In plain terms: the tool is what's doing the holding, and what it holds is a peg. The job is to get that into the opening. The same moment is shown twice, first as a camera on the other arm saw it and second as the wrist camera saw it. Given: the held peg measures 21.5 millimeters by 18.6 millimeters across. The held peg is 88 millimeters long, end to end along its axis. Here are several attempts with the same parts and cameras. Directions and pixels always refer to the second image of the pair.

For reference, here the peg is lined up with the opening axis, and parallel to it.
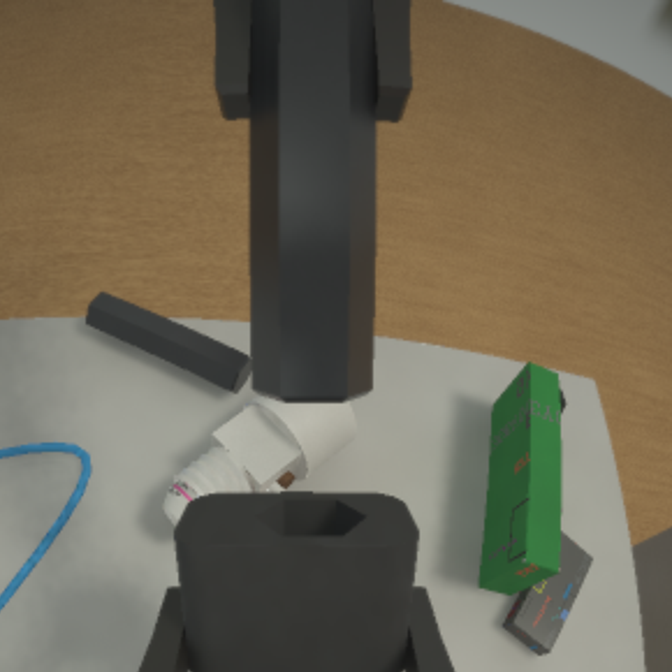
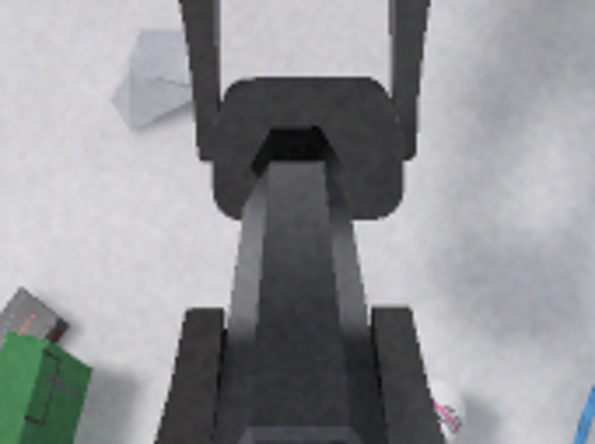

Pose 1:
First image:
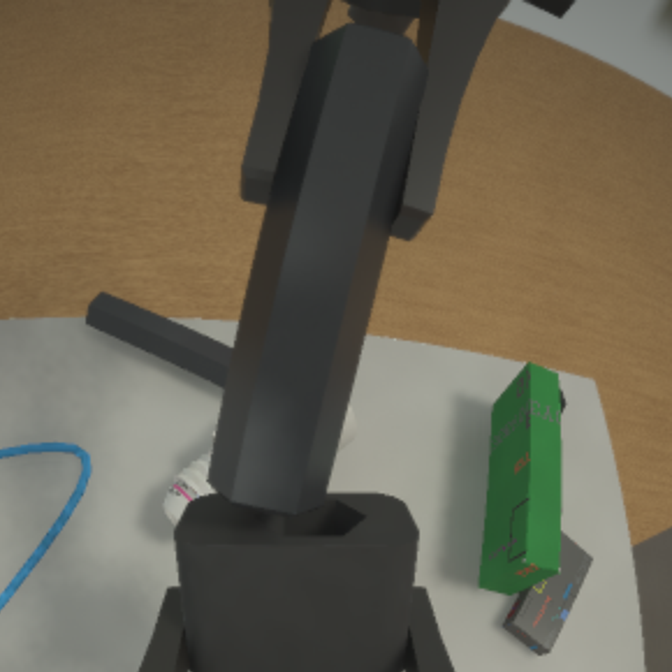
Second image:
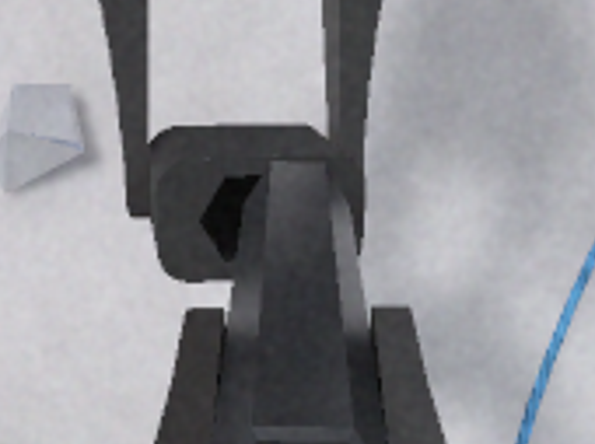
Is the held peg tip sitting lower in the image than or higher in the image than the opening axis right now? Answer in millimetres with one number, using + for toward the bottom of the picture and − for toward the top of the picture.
-4.4
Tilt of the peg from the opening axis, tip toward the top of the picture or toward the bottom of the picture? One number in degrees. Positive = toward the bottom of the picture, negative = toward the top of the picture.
-4.5
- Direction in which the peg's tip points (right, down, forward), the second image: [0.00, -0.41, 0.91]
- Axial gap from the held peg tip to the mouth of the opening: 5.3 mm

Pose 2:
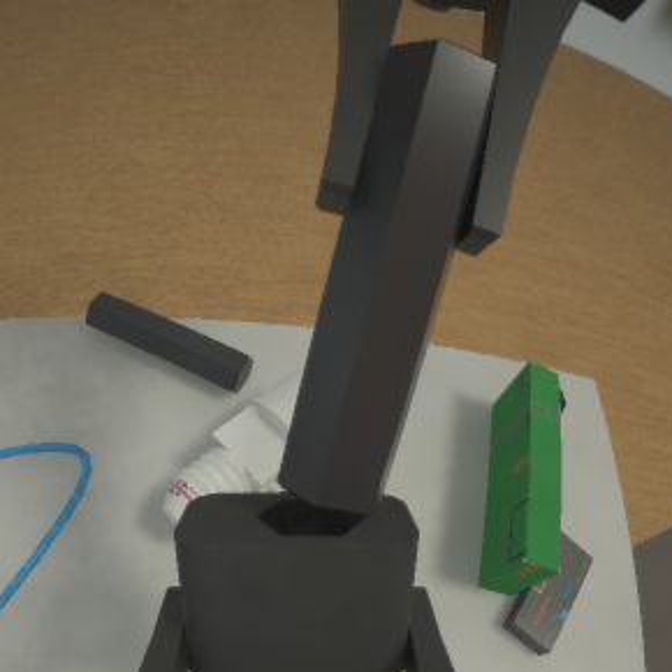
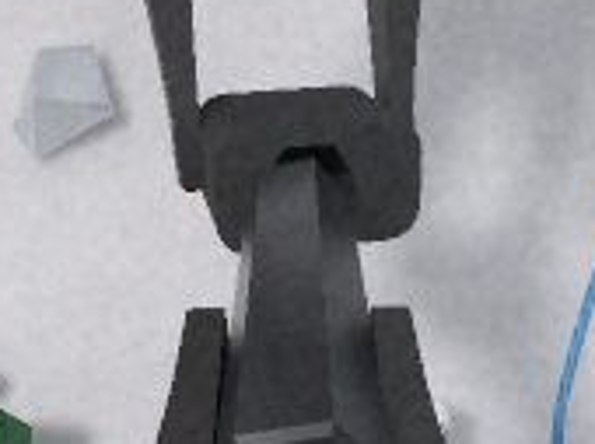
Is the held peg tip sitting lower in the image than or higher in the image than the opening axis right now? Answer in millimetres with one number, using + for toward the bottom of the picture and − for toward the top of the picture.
1.5
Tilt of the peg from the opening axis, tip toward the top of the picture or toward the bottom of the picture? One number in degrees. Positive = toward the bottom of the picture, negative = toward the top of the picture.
-0.3
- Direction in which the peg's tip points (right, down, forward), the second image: [0.00, -0.41, 0.91]
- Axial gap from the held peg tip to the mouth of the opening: 3.6 mm

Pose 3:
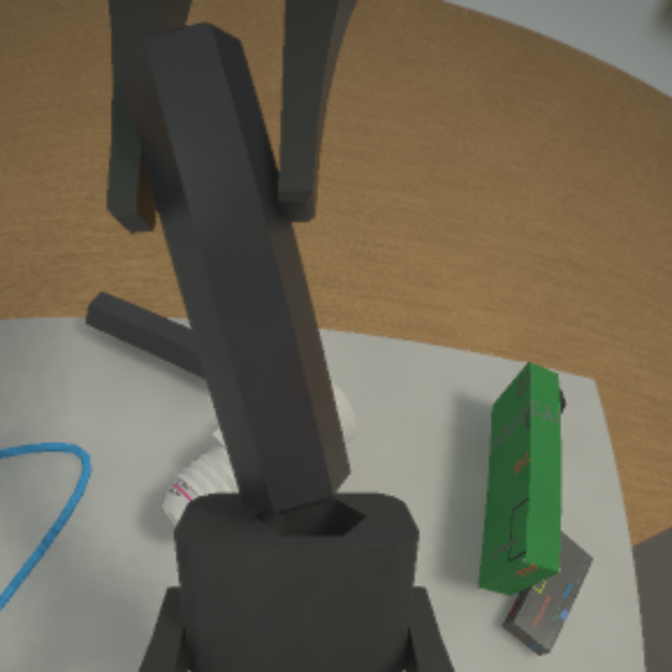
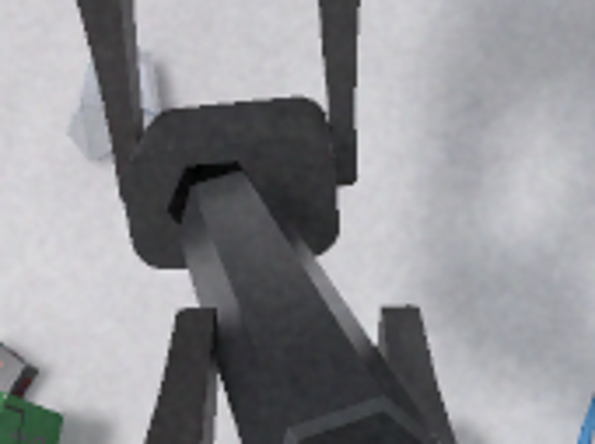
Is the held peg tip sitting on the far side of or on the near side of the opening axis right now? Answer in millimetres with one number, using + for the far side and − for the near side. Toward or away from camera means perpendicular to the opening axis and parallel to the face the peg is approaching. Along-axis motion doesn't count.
0.2
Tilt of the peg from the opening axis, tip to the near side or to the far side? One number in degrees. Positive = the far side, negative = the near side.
5.8
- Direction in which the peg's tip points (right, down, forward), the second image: [-0.23, -0.35, 0.91]
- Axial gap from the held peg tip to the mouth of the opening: 4.5 mm
